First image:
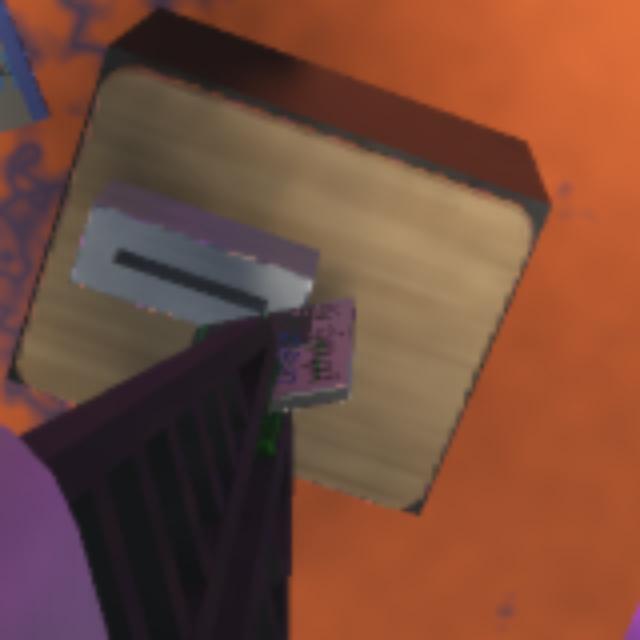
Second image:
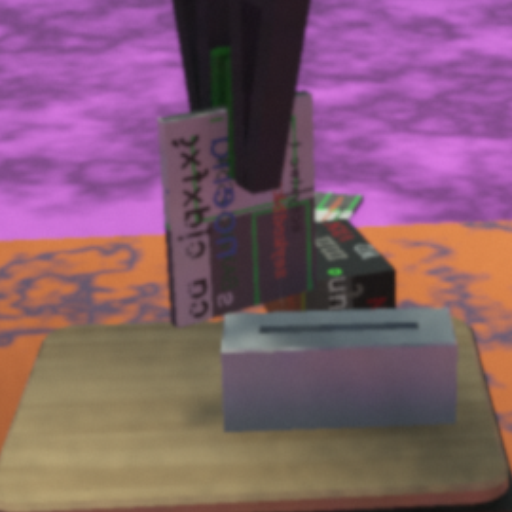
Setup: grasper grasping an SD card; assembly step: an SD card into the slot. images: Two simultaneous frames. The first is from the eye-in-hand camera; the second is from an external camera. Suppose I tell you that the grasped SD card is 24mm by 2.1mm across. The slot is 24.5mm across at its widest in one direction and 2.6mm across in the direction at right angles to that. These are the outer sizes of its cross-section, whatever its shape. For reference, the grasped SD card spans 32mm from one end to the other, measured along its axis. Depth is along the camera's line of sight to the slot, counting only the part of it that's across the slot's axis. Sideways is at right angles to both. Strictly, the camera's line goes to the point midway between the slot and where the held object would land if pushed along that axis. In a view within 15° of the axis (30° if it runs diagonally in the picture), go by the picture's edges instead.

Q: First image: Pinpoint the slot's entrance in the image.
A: (191, 281)
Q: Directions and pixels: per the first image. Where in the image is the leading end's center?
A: (276, 317)
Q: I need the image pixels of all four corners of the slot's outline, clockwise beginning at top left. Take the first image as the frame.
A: (117, 247), (269, 299), (263, 314), (112, 262)
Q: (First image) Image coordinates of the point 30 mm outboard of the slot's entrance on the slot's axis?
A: (153, 362)
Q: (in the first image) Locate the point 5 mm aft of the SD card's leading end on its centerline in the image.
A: (273, 329)
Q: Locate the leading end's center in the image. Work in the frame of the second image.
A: (246, 306)
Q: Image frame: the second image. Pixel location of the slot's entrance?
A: (339, 327)
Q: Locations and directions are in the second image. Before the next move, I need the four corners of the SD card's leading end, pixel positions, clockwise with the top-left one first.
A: (170, 324), (310, 284), (317, 288), (177, 329)
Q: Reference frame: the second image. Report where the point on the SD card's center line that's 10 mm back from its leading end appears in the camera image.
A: (243, 245)
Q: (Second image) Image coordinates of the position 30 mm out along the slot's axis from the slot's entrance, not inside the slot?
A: (337, 142)
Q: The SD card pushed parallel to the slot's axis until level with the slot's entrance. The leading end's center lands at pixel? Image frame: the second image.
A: (246, 332)
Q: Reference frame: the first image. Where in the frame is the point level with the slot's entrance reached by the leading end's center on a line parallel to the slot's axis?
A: (279, 306)
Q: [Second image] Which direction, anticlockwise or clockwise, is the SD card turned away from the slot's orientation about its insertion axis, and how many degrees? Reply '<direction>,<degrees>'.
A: anticlockwise,31
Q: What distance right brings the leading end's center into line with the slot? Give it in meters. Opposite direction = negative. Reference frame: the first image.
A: -0.014
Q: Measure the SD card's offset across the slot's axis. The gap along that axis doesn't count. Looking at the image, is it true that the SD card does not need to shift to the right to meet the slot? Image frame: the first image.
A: Yes
